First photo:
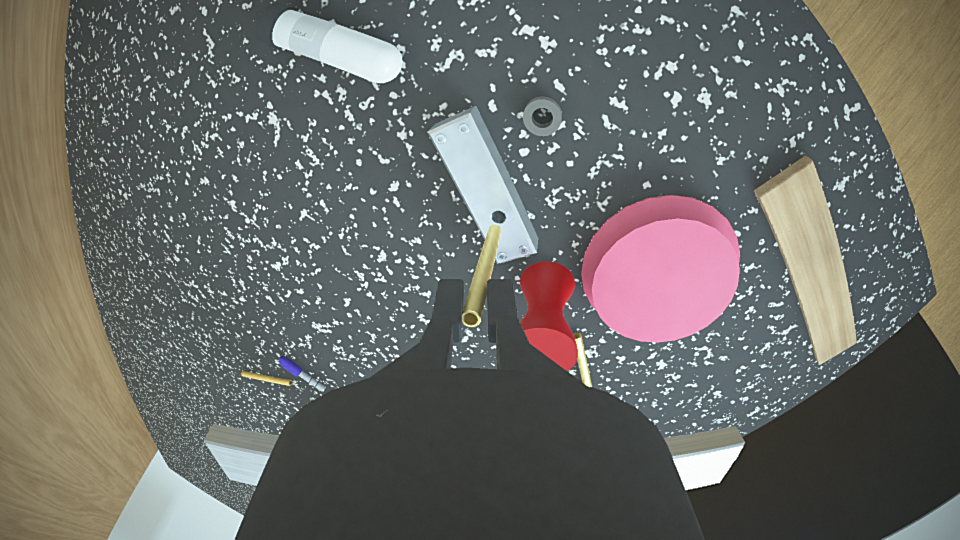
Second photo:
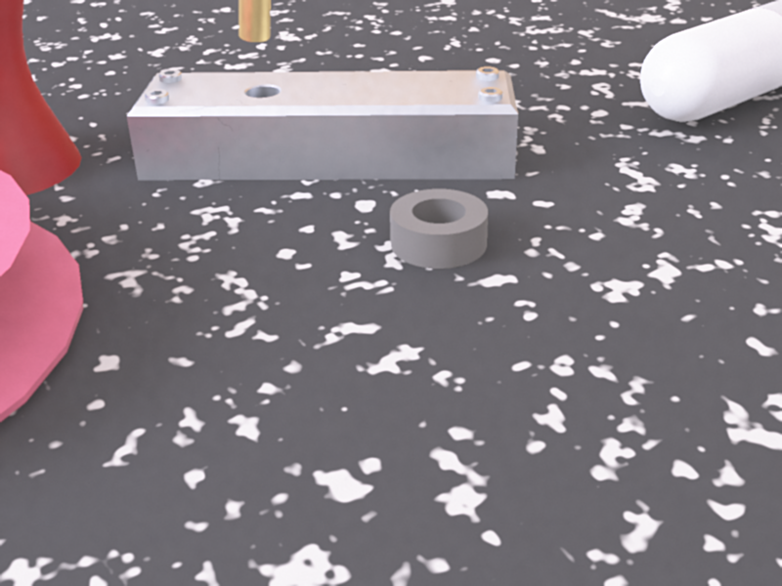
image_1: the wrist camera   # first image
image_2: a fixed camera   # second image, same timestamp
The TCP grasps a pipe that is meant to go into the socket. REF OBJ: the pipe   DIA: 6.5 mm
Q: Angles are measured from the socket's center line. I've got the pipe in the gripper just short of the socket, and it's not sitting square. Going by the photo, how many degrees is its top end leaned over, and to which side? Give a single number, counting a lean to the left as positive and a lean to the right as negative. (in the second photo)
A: -6°

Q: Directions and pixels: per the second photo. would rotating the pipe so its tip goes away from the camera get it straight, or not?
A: no

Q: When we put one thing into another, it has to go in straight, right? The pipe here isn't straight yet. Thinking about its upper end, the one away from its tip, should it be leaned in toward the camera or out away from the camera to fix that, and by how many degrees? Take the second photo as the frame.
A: Out away from the camera, 7 degrees.
